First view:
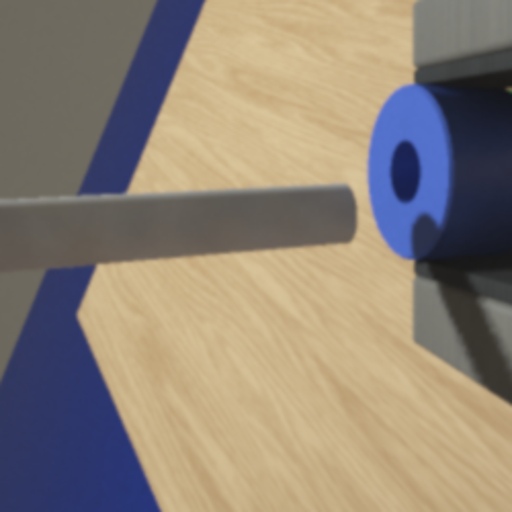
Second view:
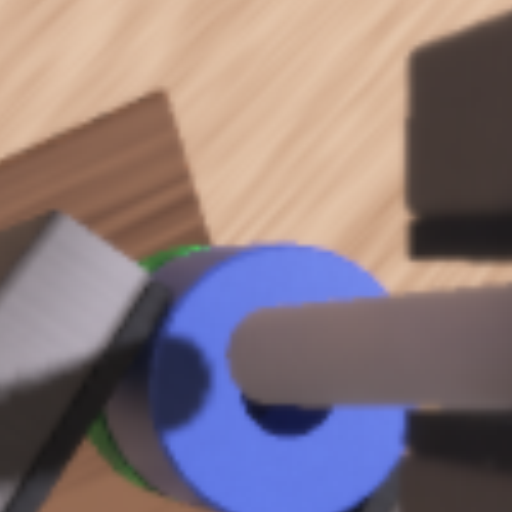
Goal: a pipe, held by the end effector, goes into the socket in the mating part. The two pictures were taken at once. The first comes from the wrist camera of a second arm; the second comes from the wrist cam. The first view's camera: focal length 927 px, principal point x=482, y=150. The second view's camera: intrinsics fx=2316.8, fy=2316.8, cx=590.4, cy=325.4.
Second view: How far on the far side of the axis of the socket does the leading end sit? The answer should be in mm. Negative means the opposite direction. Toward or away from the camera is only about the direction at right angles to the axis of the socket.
-4

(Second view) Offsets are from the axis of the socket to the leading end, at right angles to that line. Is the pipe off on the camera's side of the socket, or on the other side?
the camera's side

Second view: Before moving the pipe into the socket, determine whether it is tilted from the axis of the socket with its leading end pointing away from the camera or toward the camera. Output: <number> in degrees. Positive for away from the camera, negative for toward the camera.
0.8

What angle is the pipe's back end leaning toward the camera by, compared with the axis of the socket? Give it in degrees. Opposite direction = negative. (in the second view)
0.8

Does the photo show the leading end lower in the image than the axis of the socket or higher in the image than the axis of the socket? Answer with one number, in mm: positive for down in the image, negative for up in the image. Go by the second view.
-2

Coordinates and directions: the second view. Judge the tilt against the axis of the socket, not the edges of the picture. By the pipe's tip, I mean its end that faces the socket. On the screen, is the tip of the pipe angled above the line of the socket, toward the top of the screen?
No

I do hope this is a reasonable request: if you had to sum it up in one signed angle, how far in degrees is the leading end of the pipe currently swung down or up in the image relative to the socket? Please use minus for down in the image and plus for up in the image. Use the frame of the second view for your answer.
-2.8°

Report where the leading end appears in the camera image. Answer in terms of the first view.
x=345, y=213

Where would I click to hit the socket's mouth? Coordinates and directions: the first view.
x=405, y=172

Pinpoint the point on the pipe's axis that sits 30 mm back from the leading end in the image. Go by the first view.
x=63, y=232

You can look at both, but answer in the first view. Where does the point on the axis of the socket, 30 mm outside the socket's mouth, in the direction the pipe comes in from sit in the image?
x=147, y=173

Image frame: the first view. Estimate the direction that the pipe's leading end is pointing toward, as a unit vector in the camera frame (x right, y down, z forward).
[0.86, -0.03, 0.51]

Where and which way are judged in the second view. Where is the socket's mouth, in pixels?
x=289, y=386

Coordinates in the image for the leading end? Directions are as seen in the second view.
x=274, y=355

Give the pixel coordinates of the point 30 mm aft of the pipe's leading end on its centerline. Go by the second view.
x=438, y=349

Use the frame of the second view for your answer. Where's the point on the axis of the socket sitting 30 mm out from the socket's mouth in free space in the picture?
x=450, y=409

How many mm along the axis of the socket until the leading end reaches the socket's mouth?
8 mm

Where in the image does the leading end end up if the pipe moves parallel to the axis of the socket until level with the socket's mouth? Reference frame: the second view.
x=238, y=351

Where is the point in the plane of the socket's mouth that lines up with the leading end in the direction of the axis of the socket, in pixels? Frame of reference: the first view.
x=405, y=211
